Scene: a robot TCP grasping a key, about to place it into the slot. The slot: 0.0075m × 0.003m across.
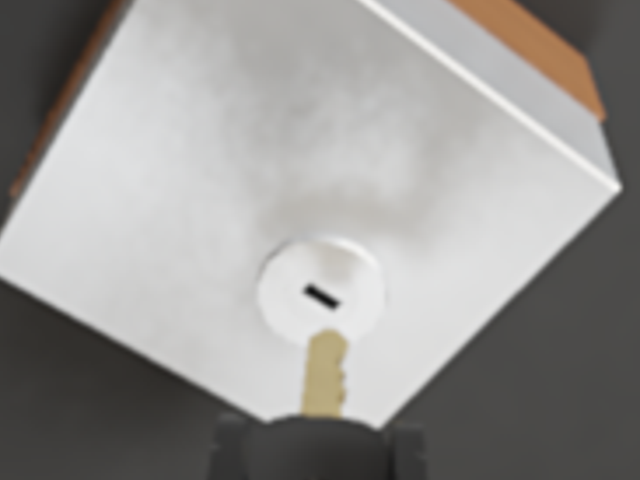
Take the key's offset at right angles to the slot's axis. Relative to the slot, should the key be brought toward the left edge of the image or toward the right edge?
It should be brought toward the left edge.
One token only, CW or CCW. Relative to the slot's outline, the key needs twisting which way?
CW
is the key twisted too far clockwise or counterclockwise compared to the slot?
counterclockwise
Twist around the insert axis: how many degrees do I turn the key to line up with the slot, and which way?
33°, clockwise
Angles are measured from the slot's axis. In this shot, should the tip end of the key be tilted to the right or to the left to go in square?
It should be tilted to the left.
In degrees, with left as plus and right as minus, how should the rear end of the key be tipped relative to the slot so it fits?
-2°
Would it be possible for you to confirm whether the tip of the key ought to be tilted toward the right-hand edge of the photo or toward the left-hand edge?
It ought to be tilted toward the left-hand edge.
